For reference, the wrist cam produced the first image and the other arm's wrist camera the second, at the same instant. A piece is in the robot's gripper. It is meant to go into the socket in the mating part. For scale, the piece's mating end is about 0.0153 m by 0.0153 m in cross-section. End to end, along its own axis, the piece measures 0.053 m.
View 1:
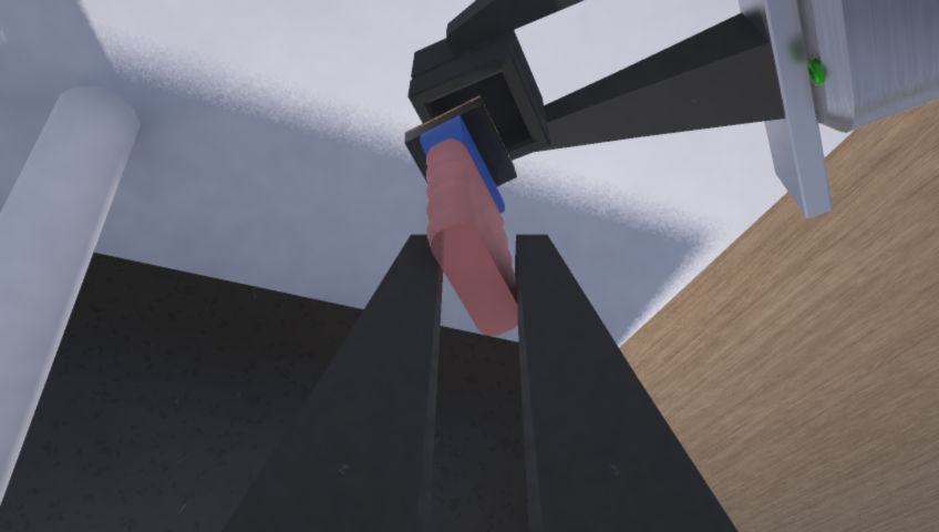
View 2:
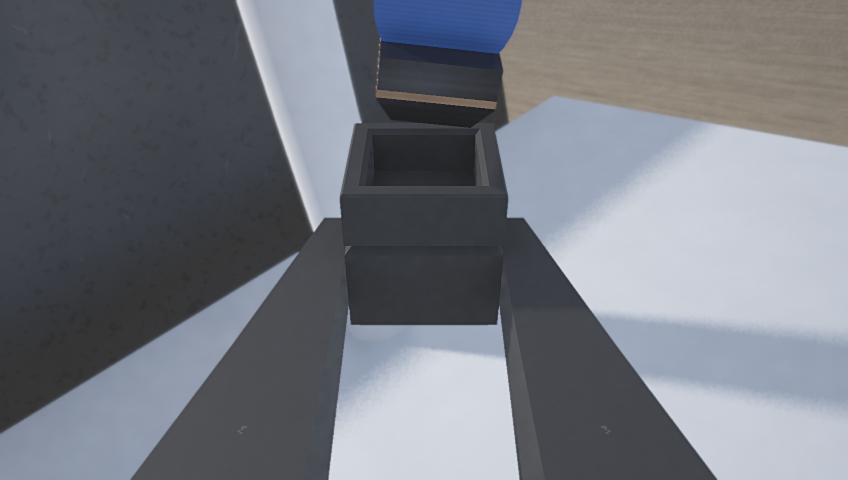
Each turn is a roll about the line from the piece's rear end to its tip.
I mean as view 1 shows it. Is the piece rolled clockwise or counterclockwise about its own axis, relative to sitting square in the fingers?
counterclockwise
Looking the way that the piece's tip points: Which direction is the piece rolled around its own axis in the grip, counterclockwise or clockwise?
counterclockwise
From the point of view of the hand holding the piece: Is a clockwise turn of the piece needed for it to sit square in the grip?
yes
